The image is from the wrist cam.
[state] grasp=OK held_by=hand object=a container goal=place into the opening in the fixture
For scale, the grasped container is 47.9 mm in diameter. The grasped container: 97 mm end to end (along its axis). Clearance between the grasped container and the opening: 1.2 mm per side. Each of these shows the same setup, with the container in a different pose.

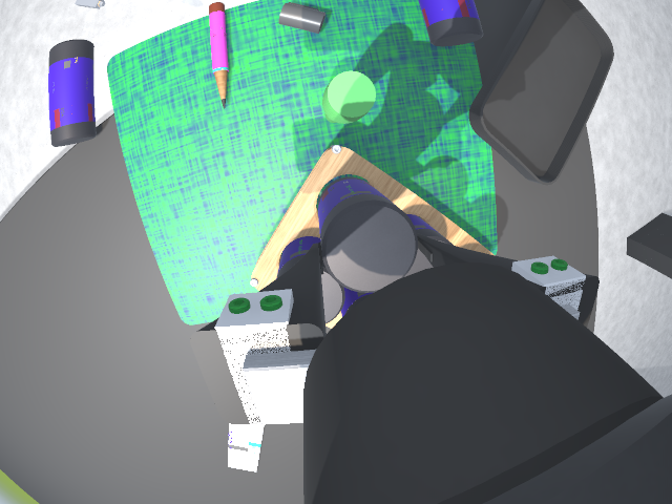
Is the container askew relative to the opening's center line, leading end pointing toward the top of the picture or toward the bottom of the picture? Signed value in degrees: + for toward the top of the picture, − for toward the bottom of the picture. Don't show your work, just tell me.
0
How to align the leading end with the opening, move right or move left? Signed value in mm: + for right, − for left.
0.0
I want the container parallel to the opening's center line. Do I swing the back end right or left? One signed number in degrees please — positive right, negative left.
0
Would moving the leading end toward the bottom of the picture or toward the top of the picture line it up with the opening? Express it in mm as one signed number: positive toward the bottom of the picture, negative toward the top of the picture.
0.0
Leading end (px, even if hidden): (349, 207)
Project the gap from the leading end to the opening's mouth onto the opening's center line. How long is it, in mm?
Unclear from nearly end-on: about 0 to 20 mm. A look from the side would settle it.

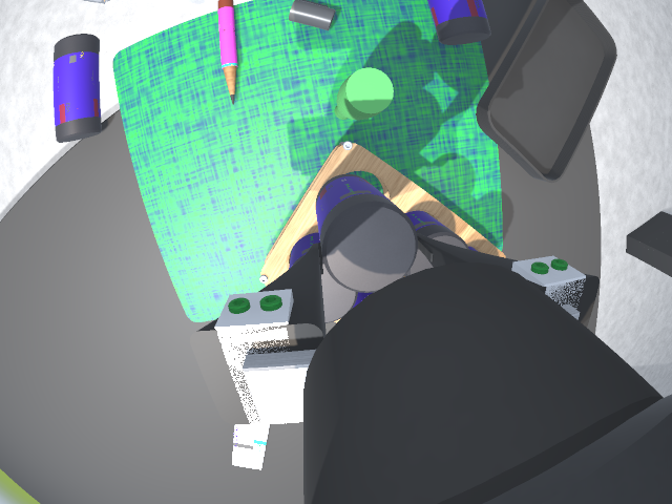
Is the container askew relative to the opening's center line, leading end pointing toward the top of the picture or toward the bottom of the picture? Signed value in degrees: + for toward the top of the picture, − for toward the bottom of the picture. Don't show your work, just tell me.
1
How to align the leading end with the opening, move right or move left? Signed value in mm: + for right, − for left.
10.2
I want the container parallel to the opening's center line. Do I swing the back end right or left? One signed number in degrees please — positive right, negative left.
-1
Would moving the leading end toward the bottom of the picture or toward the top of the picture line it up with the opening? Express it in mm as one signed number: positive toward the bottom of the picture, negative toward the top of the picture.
-0.3
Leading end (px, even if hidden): (346, 204)
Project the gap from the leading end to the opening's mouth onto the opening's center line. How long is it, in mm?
Unclear from nearly end-on: about 0 to 21 mm. A look from the side would settle it.

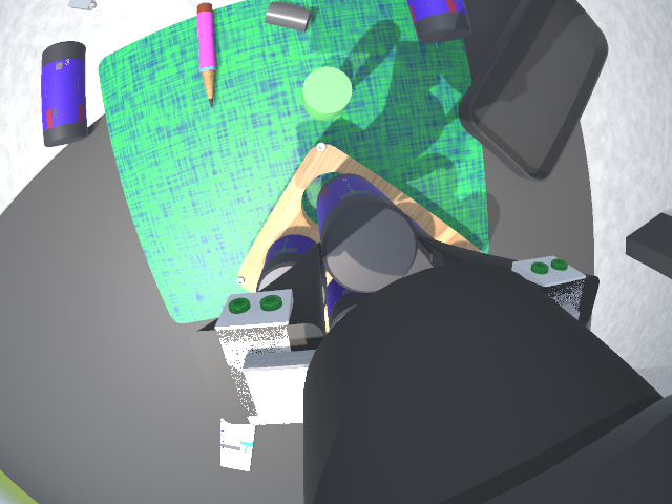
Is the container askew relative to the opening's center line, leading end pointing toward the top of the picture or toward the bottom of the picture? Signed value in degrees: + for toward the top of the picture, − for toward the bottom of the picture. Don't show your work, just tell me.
2
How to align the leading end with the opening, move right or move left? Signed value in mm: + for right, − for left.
-10.5
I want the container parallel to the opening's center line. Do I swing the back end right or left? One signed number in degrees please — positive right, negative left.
-1
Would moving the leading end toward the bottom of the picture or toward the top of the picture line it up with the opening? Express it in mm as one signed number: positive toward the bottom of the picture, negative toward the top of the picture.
1.0
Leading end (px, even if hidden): (347, 204)
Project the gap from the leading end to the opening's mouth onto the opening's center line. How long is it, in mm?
Unclear from nearly end-on: about 0 to 20 mm. A look from the side would settle it.

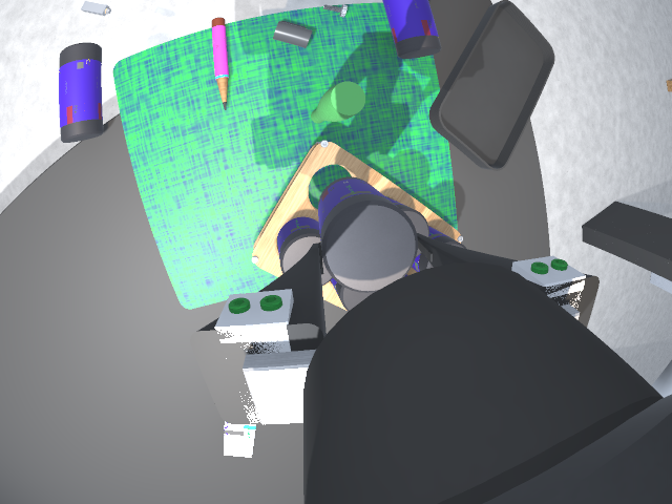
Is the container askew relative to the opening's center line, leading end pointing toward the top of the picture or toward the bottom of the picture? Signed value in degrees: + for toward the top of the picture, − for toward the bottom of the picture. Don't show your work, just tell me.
1
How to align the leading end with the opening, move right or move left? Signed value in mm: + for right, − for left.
0.9
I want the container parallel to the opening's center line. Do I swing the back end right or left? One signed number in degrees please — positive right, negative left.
8
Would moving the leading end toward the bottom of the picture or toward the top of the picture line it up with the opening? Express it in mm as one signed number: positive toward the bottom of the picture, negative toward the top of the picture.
-4.8
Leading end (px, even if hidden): (349, 207)
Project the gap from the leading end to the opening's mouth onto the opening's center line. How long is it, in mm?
Unclear from nearly end-on: about 48 to 79 mm. A look from the side would settle it.

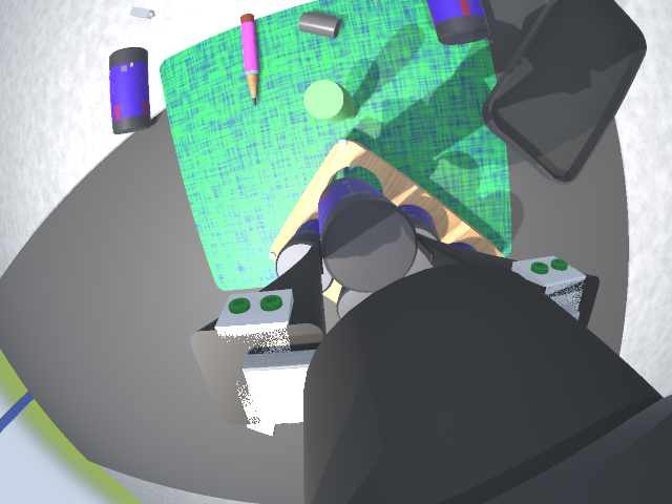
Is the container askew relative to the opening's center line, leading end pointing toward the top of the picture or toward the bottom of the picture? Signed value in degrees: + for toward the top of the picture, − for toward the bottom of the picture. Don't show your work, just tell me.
-2
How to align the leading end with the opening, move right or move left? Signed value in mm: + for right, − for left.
0.0
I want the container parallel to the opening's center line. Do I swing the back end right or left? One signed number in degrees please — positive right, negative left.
-13
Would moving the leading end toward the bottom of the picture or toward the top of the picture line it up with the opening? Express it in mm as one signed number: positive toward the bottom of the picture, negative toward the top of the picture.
-3.1
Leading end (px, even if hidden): (349, 207)
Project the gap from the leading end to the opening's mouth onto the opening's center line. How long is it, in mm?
Unclear from nearly end-on: about 24 to 53 mm. A look from the side would settle it.

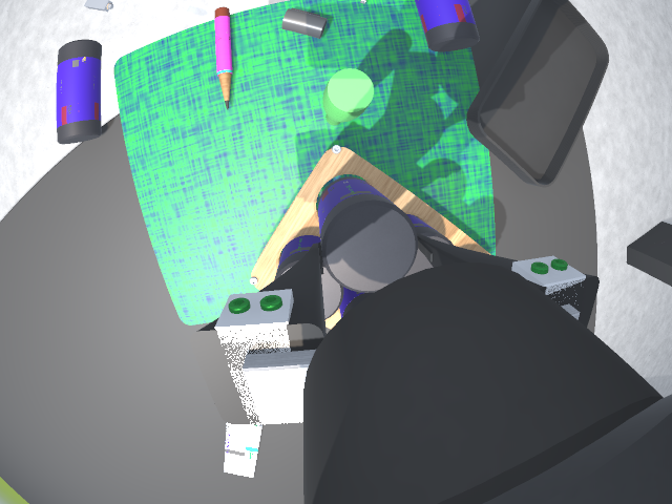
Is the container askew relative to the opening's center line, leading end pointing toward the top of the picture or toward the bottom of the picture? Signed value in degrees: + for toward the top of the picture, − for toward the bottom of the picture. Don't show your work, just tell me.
2
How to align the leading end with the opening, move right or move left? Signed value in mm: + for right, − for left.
-0.1
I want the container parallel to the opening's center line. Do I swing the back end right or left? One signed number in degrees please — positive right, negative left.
0
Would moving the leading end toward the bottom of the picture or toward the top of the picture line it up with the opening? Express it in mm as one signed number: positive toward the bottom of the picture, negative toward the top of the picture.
0.1
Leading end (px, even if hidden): (349, 207)
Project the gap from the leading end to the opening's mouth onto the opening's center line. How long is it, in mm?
Unclear from nearly end-on: about 0 to 24 mm. A look from the side would settle it.
